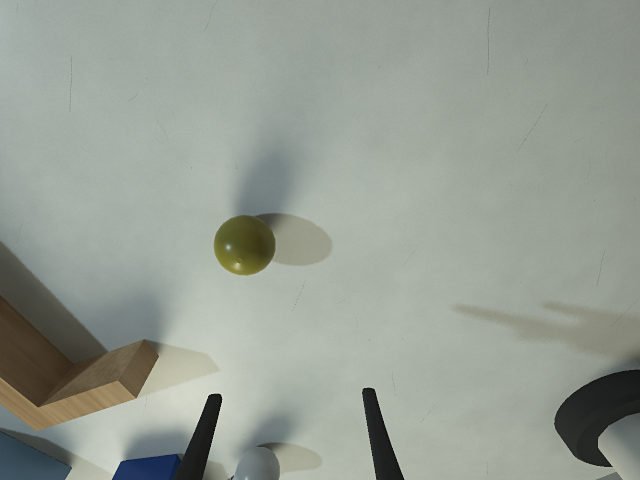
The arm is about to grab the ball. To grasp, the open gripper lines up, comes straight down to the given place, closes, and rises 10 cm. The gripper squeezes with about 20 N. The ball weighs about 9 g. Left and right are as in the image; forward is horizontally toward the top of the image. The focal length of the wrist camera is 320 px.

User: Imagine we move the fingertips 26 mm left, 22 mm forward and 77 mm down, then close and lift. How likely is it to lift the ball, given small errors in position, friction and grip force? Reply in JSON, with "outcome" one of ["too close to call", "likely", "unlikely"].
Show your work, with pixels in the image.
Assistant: Open fingertips: [202, 237] and [293, 234]
Their height above the table: 11 mm
Way in: clear.
The fingers overlap it by 20 mm from their tips.
Width at the pads: 29 mm
Once gripped, the pads press on it head-on.
Weight: about 9 g
Center of mass: [245, 245], 3 mm horizontally from the middle of where it's gripped
The pads can hold that.
Answer: {"outcome": "likely"}

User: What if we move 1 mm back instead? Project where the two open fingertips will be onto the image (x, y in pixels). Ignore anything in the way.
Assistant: [220, 398] and [360, 393]

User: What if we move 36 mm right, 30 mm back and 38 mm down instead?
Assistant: [324, 366] and [420, 362]

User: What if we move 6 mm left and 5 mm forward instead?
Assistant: [199, 387] and [343, 382]

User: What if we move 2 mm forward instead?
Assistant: [220, 392] and [362, 387]

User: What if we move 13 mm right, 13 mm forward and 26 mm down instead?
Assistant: [268, 315] and [388, 311]

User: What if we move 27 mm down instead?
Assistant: [237, 339] and [352, 335]

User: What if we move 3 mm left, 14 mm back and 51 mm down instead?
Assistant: [244, 325] and [339, 322]
